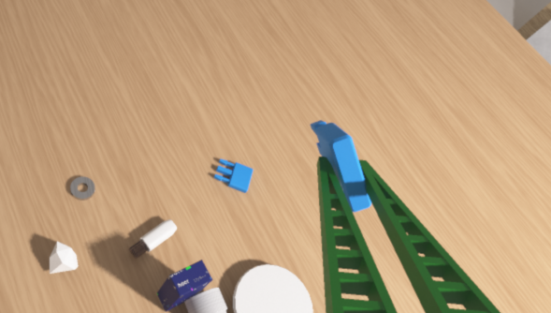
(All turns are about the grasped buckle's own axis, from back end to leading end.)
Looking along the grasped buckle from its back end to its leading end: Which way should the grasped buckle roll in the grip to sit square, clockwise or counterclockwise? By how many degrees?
clockwise, 26°

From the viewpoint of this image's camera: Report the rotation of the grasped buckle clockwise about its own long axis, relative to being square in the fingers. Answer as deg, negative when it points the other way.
-26
